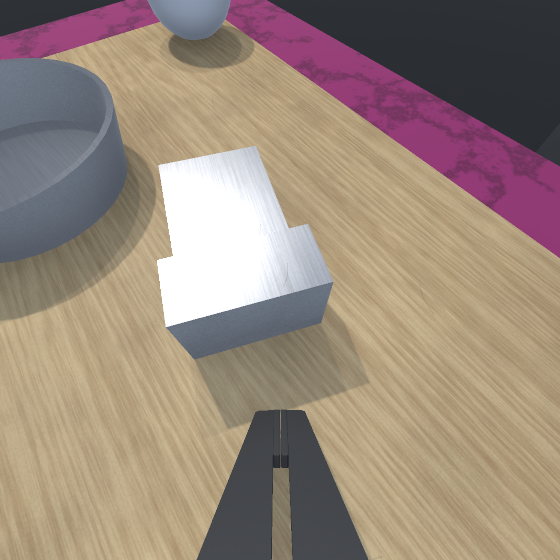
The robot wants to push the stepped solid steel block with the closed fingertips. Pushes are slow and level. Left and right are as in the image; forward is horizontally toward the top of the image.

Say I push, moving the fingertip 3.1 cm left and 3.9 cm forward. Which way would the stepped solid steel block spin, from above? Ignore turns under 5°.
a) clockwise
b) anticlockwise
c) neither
a
